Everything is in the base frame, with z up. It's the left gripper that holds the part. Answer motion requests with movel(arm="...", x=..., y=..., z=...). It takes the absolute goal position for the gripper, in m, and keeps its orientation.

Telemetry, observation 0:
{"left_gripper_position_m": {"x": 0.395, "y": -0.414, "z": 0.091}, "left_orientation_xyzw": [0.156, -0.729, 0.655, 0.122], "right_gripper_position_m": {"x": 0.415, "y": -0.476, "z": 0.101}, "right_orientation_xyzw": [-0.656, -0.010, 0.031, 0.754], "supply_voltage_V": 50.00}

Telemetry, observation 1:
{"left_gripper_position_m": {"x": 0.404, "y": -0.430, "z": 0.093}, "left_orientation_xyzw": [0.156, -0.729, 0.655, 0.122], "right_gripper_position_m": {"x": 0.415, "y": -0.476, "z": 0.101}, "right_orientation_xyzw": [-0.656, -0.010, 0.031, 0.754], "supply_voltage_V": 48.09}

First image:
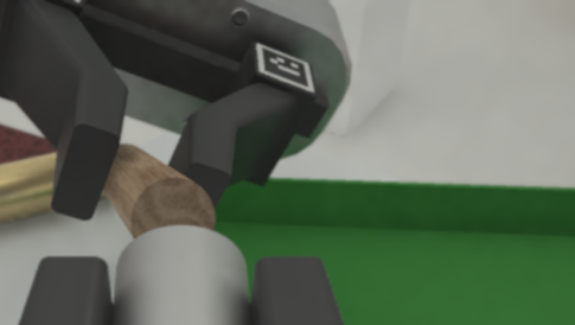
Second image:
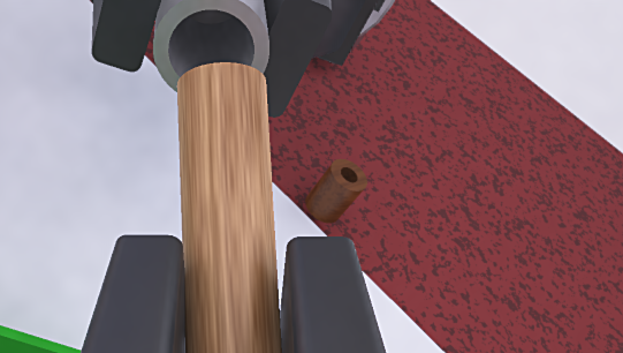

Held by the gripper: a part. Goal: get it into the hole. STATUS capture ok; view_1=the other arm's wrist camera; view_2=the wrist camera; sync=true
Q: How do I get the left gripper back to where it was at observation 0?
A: movel(arm="left", x=0.395, y=-0.414, z=0.091)
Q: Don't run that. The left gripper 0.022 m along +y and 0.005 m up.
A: movel(arm="left", x=0.404, y=-0.408, z=0.098)
